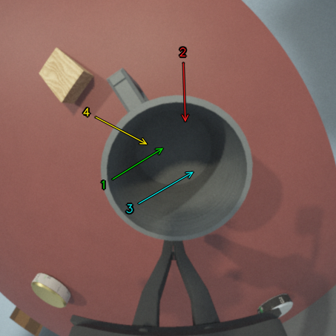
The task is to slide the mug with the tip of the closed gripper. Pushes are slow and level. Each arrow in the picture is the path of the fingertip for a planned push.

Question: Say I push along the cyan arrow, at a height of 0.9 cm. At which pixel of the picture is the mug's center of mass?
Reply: (171, 150)

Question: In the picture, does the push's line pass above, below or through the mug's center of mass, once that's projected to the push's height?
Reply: Below it

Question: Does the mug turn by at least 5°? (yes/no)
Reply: yes
